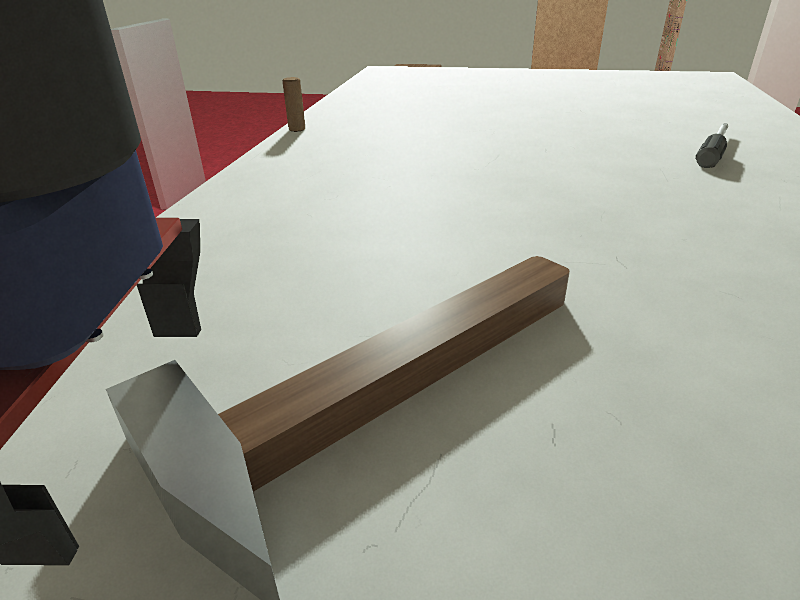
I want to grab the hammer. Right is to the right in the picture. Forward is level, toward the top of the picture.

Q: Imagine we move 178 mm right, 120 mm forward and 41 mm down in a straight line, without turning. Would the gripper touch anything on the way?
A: Yes
